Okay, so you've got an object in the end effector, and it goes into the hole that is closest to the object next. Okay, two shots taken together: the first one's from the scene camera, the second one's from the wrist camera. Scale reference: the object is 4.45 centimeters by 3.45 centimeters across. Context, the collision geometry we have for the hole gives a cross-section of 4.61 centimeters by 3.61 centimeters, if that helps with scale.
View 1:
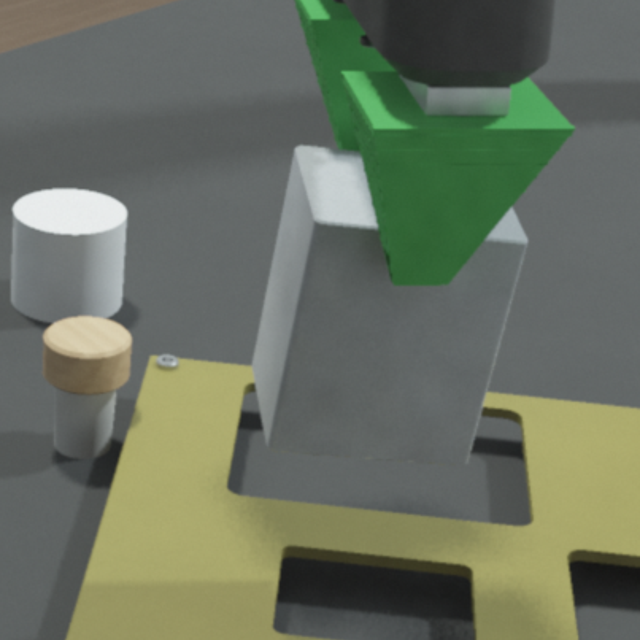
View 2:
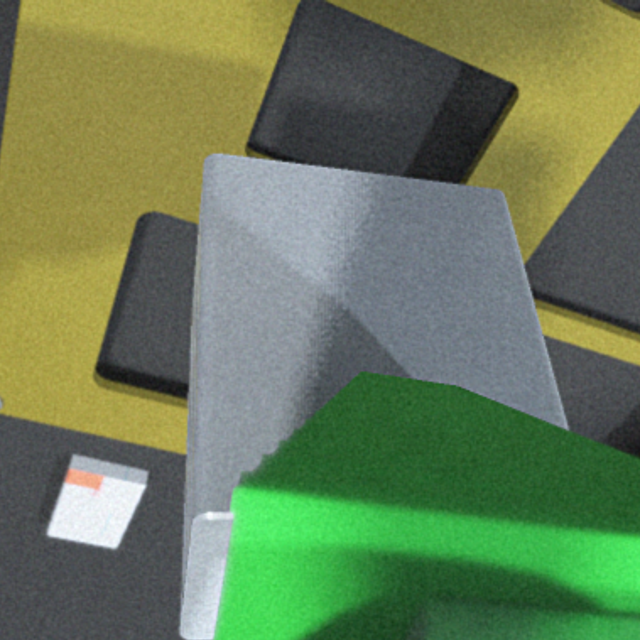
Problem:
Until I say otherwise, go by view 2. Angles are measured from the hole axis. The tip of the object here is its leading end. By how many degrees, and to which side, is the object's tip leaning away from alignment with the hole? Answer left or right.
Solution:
3 degrees, left
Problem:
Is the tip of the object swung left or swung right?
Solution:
It's swung left.
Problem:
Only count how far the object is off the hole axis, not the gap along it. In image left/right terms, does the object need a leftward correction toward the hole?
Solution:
No
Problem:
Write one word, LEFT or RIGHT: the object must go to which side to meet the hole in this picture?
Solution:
RIGHT
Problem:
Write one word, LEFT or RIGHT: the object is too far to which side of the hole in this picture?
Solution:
LEFT
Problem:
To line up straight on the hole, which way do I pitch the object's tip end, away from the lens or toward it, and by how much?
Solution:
Away from the lens, 6°
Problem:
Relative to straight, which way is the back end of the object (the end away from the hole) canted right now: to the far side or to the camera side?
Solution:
Far side
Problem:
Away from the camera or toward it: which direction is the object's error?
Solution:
Toward the camera.
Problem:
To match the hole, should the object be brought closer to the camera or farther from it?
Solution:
Farther
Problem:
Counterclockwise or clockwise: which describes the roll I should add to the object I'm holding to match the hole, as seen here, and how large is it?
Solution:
Clockwise, 11°.
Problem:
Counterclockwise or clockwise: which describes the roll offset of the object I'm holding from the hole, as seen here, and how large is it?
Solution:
Counterclockwise, 11°.
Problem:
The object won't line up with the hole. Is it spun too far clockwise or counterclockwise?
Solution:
It's spun 11° too far counterclockwise.
